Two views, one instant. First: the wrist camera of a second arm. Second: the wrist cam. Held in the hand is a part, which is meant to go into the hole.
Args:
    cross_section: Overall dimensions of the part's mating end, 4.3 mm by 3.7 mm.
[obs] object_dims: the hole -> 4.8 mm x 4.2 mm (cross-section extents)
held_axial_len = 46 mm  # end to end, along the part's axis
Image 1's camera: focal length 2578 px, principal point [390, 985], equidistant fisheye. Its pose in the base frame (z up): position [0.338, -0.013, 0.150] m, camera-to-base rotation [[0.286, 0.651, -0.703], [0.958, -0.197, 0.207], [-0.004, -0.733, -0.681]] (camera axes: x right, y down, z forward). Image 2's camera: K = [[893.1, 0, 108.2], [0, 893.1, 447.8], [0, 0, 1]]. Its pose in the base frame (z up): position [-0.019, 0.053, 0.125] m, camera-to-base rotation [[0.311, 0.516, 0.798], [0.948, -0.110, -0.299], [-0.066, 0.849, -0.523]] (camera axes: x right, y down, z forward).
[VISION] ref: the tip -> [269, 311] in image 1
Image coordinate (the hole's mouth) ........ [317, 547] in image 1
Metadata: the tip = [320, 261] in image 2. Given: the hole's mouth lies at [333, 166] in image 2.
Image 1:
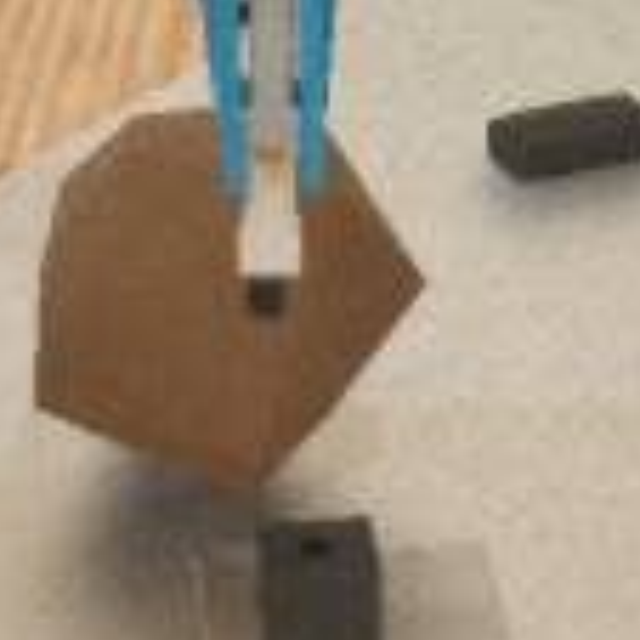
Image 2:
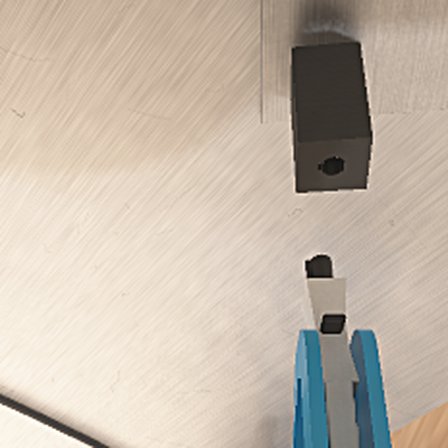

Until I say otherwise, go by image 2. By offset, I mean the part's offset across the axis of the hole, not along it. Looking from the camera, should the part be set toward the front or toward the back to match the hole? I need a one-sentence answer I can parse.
It should be set toward the back.
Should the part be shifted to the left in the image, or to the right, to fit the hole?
It should be shifted to the right.
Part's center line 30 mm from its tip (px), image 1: [271, 62]
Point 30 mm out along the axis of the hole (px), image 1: [312, 314]
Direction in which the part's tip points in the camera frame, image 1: [-0.03, 0.70, 0.71]
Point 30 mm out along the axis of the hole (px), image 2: [344, 287]
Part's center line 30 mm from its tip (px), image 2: [336, 414]
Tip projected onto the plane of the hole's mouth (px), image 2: [311, 147]
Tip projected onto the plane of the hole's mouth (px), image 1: [277, 528]
